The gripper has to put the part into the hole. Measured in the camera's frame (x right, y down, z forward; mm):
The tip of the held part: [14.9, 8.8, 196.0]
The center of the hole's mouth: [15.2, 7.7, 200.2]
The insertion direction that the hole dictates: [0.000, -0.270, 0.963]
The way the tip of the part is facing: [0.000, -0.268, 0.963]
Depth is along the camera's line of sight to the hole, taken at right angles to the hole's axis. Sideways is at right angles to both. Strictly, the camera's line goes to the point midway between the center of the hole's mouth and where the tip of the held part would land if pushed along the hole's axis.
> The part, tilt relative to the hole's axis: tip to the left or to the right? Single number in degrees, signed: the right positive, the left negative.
0

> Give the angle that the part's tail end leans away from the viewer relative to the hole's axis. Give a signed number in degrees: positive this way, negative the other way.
0

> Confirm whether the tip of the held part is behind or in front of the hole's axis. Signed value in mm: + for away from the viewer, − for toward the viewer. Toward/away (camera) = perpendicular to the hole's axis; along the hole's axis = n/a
-0.2

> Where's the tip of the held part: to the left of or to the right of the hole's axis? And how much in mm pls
0.3 mm left
